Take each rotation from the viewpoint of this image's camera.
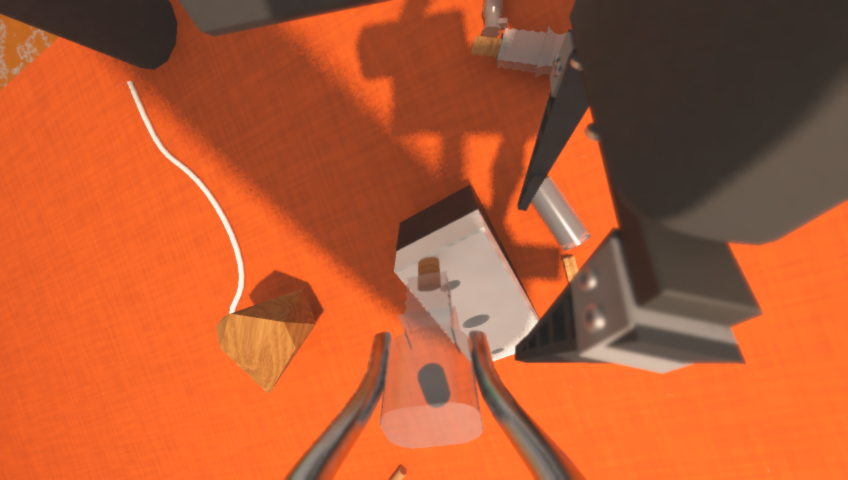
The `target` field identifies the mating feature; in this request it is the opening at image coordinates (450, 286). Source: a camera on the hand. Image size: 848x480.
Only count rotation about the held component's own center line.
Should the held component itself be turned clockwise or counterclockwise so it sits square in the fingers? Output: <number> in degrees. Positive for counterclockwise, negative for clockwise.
-11
